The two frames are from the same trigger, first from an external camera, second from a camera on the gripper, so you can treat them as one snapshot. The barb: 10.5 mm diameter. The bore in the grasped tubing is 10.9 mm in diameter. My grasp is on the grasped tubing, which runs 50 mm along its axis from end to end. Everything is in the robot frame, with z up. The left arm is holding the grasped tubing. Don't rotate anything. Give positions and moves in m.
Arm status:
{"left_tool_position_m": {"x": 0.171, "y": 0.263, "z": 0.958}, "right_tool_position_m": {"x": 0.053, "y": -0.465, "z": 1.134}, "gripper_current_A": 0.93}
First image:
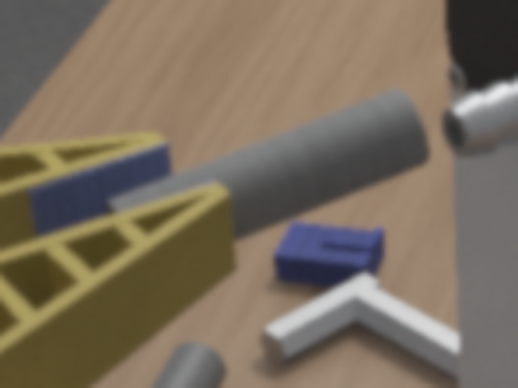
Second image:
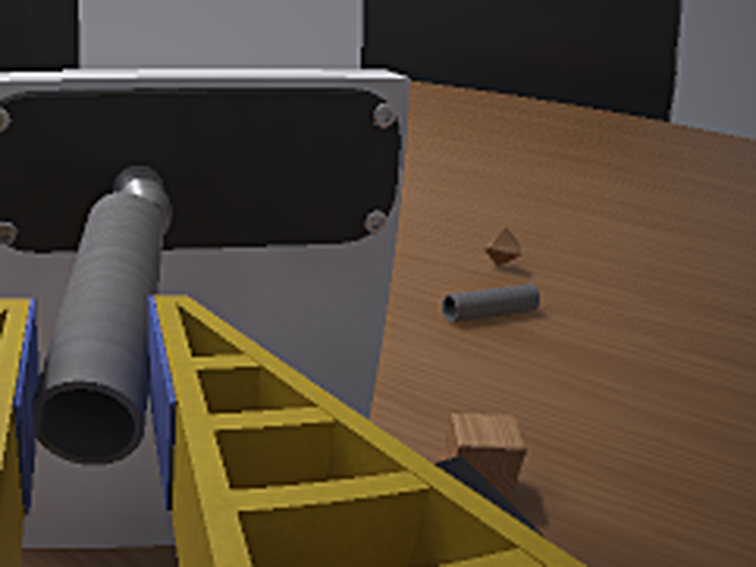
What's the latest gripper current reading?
0.93 A
